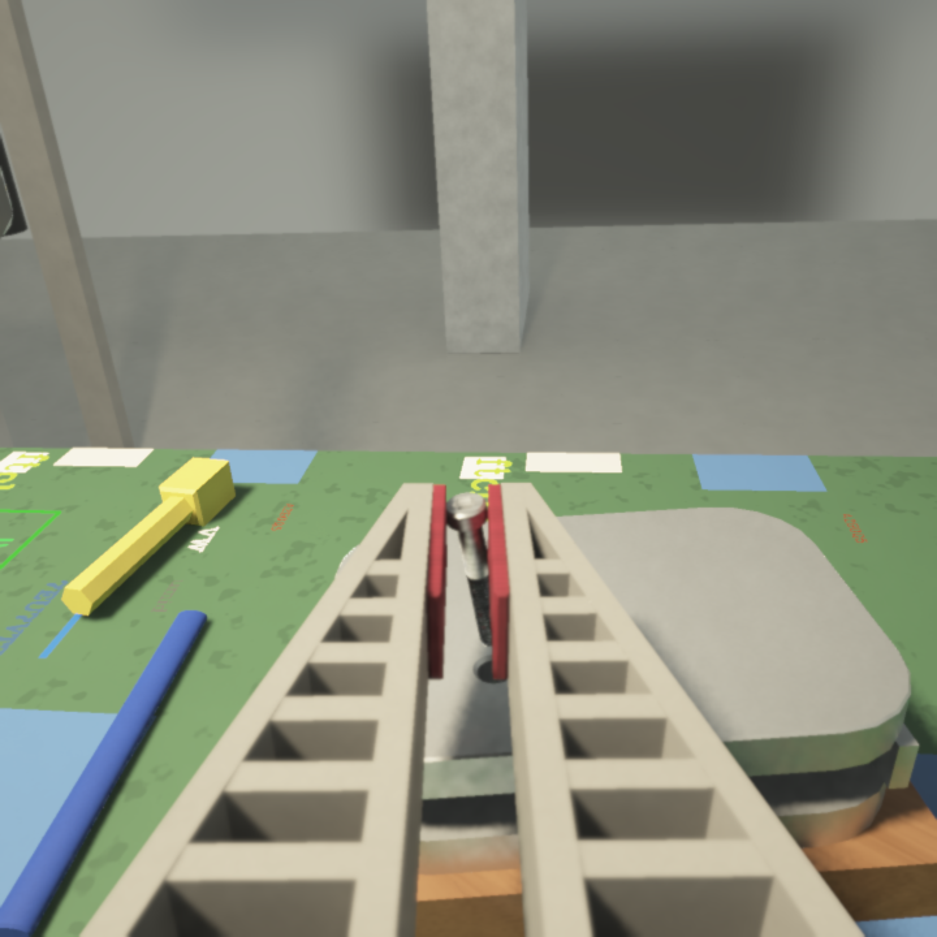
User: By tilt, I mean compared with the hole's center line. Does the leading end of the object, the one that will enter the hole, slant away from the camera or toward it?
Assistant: away

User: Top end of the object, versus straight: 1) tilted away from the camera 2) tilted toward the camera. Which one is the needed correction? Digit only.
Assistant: 1

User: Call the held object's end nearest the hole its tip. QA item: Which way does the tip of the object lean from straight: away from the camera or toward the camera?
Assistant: The tip leans 4.2° away from the camera.

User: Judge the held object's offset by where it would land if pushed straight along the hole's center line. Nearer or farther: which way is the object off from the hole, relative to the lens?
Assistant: Farther

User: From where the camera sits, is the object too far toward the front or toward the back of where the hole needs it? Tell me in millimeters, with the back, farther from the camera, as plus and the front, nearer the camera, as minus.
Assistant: +2.3 mm

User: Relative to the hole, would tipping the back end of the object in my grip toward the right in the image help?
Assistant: Yes
